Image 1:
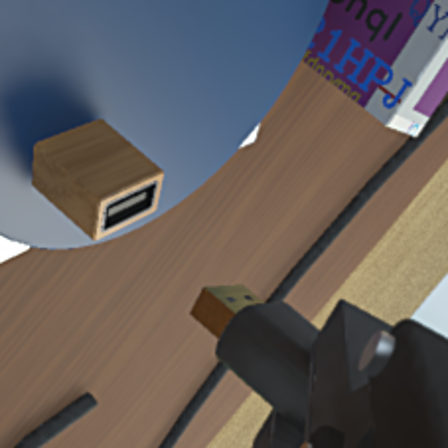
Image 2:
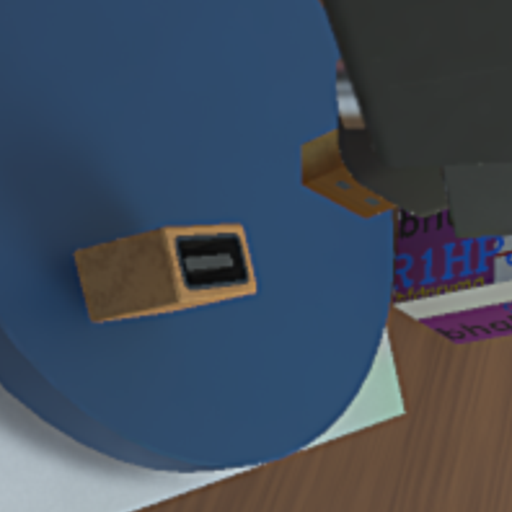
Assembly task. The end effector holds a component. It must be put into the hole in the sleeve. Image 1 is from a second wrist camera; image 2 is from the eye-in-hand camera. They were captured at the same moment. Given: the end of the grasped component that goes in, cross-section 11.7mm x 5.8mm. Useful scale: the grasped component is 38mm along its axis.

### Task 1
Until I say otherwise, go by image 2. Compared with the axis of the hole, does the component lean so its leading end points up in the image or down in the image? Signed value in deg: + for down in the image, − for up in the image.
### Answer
6
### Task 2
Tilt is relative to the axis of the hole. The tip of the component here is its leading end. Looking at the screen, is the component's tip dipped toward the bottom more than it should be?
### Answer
Yes
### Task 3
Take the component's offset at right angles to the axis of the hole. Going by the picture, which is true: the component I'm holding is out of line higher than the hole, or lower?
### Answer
higher
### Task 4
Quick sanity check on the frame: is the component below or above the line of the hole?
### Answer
Above
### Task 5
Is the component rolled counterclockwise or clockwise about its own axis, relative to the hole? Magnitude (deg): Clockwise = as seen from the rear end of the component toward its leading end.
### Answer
Clockwise, 25 deg
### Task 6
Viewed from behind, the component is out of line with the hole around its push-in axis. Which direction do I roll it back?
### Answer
Counterclockwise
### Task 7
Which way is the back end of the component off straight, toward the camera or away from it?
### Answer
Toward the camera, by 3°.
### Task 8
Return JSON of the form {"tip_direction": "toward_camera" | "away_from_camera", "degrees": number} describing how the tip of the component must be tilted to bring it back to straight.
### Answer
{"tip_direction": "toward_camera", "degrees": 3}
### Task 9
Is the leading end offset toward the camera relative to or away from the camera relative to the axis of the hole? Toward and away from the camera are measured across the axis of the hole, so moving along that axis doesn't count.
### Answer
Toward
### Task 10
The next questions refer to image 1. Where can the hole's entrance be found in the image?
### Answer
[129, 206]
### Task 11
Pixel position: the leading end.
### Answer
[216, 298]
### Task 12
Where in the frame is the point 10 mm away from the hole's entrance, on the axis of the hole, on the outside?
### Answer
[166, 238]
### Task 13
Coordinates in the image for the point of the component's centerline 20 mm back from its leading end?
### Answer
[298, 368]
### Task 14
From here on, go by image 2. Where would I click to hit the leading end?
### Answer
[333, 183]
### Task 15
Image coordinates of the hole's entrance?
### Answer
[213, 261]
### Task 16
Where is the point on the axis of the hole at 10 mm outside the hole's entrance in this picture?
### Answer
[266, 247]
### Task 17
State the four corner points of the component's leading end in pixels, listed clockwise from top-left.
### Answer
[300, 143], [365, 181], [365, 220], [299, 185]
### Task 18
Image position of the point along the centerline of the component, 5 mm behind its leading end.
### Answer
[363, 170]
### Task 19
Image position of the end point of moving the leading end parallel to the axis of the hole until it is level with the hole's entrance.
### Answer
[168, 227]
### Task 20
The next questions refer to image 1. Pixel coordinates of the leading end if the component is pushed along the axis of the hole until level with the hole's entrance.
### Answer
[103, 199]
